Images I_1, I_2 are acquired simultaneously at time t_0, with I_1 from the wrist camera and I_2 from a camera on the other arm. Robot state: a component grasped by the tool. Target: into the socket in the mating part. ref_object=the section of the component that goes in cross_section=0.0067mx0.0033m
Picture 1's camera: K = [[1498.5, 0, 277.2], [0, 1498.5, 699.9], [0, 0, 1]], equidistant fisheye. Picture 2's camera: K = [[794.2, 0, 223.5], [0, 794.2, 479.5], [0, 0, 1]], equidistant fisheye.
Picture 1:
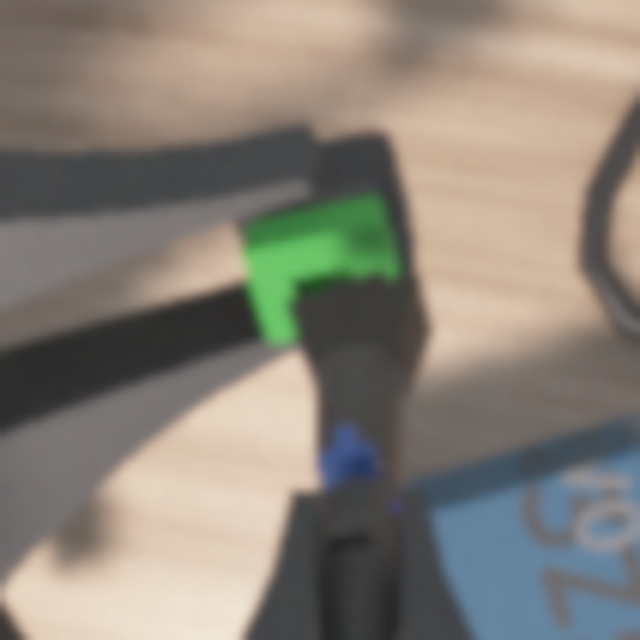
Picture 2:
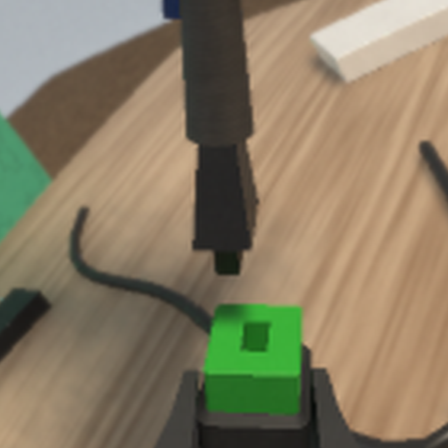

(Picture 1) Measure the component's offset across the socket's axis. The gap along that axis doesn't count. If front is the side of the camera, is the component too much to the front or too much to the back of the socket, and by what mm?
Too much to the front, 5 mm.
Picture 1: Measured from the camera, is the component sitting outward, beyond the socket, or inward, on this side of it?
Inward
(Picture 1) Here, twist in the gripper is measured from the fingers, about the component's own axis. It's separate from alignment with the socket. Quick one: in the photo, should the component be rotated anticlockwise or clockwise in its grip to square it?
It should be rotated clockwise in its grip.
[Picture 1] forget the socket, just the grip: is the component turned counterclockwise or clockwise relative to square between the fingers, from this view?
counterclockwise
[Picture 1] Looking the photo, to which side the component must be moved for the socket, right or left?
Left
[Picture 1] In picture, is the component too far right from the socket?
Yes
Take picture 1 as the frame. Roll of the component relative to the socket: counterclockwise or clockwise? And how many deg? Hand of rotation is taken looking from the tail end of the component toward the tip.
0°
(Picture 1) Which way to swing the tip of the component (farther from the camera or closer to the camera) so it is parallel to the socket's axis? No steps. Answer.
closer
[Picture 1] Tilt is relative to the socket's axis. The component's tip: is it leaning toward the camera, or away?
away
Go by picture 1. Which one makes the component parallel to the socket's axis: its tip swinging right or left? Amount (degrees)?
right, 1°
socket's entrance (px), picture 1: (323, 286)
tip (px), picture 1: (359, 287)
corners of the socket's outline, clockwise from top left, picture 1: (289, 279), (350, 266), (358, 293), (297, 305)
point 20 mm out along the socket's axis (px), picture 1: (317, 385)
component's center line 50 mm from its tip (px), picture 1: (358, 594)
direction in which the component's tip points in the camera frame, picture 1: [0.04, -0.70, 0.71]
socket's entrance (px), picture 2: (255, 335)
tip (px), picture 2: (230, 263)
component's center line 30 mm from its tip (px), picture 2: (213, 49)
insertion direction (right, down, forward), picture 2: [0.05, 0.68, 0.73]
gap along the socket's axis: 8 mm
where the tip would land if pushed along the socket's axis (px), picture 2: (232, 313)
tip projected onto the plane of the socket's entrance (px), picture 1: (360, 249)
